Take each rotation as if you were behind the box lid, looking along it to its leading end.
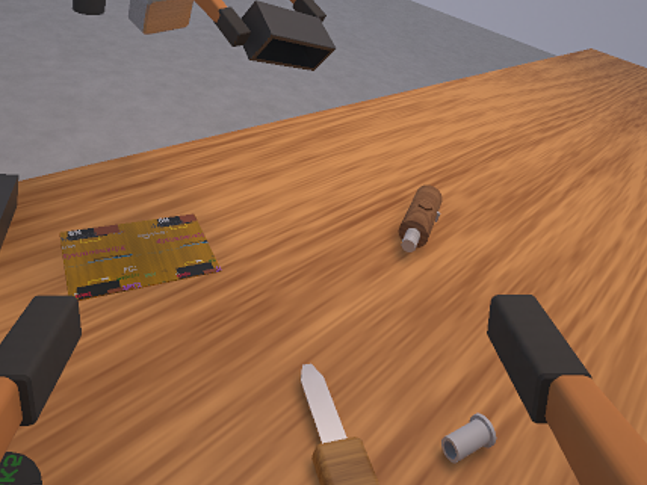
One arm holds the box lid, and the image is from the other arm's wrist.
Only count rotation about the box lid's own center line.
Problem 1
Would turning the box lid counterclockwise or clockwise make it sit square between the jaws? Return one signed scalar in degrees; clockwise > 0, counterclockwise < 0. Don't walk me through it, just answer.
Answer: 12
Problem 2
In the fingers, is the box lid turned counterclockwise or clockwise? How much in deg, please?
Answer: 12° counterclockwise
